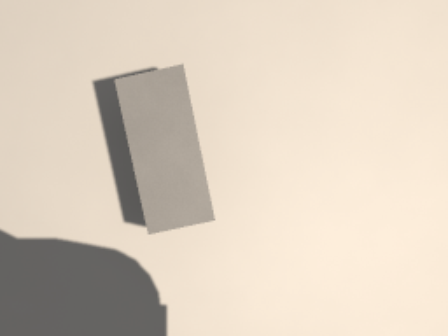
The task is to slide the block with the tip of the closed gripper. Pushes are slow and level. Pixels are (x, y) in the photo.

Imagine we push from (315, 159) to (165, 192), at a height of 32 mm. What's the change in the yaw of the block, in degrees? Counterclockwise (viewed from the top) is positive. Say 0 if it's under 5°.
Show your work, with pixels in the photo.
In the photo, it goes mostly left.
The center of mass is at (166, 153).
The push's line passes below the center of mass.
Pushing left, below the center of mass, turns it clockwise.
Answer: -41
